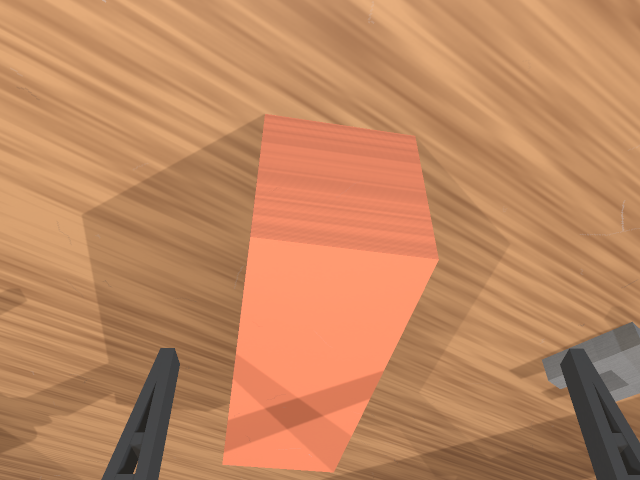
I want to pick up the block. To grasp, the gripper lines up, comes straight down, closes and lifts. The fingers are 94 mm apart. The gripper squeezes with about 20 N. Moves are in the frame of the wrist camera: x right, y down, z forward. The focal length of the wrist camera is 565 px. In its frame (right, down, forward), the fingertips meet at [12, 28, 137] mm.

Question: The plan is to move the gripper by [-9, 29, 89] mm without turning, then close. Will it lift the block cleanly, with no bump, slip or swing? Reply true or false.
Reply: true

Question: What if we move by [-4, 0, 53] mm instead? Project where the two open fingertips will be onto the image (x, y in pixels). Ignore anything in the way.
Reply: [205, 323] and [485, 324]

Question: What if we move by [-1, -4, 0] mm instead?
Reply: [174, 338] and [561, 339]

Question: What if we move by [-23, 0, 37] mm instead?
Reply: [135, 331] and [439, 331]

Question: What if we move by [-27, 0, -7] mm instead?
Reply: [52, 362] and [460, 363]
